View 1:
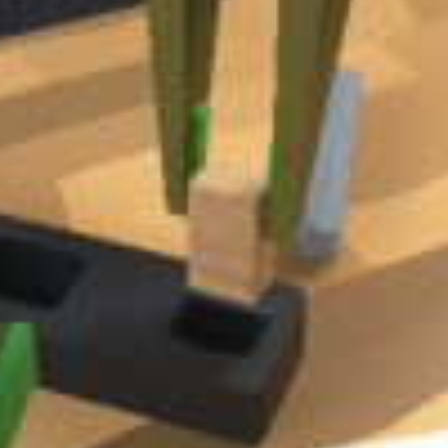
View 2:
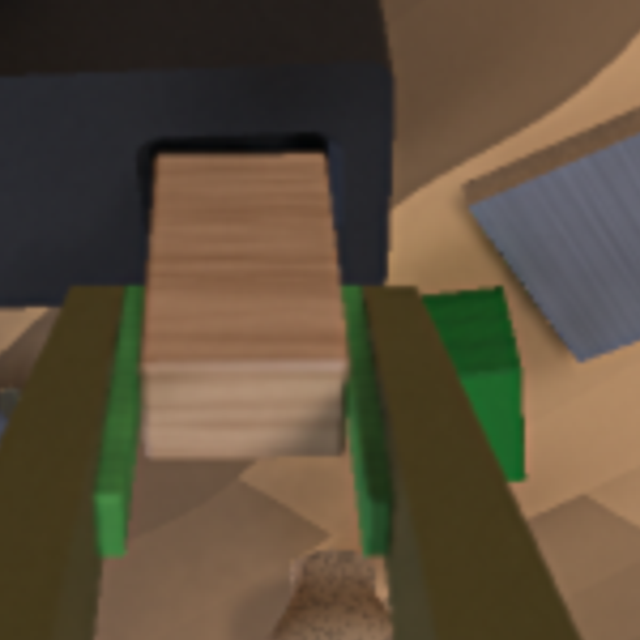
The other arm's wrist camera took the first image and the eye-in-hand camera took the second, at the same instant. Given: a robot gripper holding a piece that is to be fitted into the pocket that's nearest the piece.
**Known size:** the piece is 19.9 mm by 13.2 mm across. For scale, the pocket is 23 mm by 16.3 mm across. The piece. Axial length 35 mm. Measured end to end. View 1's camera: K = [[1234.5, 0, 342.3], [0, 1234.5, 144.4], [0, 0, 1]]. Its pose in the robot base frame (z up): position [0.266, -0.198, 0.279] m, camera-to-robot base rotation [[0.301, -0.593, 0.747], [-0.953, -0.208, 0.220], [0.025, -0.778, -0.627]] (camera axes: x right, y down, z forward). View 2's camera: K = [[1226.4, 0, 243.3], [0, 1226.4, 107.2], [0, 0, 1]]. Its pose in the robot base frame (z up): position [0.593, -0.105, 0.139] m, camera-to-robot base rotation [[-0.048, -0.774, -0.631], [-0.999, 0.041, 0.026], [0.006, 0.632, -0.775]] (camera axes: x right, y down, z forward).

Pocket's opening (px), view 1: (220, 322)
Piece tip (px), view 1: (229, 284)
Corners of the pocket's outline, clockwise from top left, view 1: (193, 293), (269, 312), (248, 354), (170, 333)
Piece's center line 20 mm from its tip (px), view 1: (231, 226)
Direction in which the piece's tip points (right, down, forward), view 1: [-0.07, 0.84, 0.54]
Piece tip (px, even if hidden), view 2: (241, 196)
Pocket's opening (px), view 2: (241, 191)
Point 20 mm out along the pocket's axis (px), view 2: (242, 308)
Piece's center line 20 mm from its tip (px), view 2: (242, 308)
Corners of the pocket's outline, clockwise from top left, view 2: (146, 148), (330, 140), (330, 233), (158, 239)
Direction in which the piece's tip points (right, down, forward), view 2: [-0.01, -0.54, 0.84]
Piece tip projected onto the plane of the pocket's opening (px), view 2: (240, 149)
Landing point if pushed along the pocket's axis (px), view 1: (230, 305)
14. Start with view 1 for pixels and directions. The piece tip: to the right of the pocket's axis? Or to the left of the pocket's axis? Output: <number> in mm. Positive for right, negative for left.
3
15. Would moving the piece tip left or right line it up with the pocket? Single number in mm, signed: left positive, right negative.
3
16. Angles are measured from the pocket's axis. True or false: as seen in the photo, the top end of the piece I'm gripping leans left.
False
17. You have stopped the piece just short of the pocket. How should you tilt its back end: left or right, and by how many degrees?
Left, 3.3°
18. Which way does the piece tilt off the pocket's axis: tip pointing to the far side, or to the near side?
Near side
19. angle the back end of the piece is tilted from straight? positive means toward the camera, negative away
-5.8°
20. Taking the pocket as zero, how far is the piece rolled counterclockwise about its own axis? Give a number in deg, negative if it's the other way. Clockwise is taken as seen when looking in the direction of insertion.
-2.8
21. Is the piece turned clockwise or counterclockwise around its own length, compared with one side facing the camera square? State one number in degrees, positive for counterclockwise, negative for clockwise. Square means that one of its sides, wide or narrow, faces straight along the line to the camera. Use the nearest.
-23.4
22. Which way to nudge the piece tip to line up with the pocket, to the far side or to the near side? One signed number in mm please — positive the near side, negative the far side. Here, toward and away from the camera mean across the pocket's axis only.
6
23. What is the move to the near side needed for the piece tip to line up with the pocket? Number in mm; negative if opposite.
6
